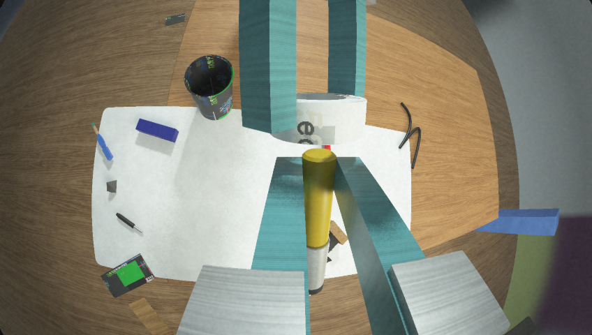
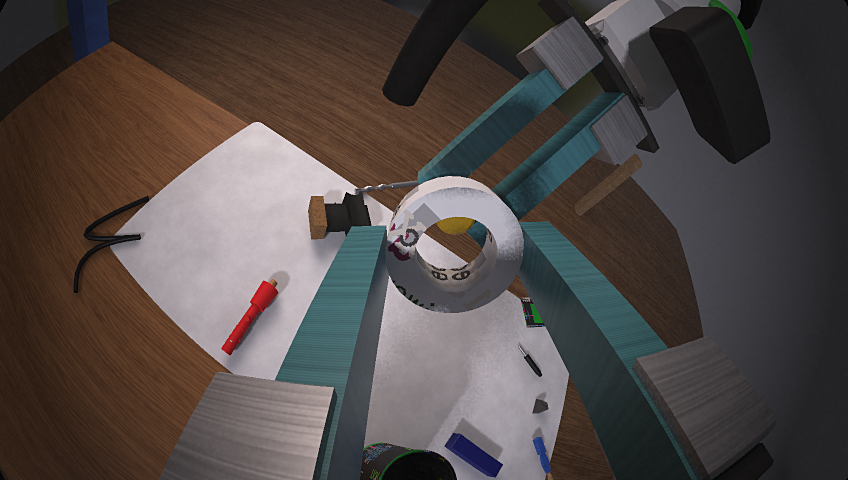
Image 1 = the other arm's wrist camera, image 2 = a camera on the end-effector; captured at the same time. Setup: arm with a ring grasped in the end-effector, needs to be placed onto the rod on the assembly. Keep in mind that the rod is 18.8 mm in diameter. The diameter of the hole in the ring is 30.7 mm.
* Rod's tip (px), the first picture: (319, 152)
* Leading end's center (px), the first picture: (316, 129)
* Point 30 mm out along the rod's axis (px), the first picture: (321, 96)
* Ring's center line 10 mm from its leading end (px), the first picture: (316, 111)
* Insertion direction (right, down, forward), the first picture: [0.00, 0.91, 0.42]
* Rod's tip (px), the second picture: (456, 216)
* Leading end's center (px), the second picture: (450, 236)
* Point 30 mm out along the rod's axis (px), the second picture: (465, 244)
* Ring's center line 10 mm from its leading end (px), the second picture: (453, 246)
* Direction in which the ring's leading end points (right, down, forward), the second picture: [-0.04, -0.41, 0.91]
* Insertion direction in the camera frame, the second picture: [-0.02, -0.41, 0.91]
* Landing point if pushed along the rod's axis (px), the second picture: (448, 227)
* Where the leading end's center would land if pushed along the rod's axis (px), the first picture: (316, 149)
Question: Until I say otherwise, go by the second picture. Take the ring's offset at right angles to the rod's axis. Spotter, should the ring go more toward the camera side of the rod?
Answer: Yes
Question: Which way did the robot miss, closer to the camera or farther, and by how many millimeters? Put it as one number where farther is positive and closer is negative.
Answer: +3.7 mm
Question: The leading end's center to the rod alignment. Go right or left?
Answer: Right
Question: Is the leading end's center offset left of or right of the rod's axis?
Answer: Left
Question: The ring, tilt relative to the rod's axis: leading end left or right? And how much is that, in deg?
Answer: 1° left
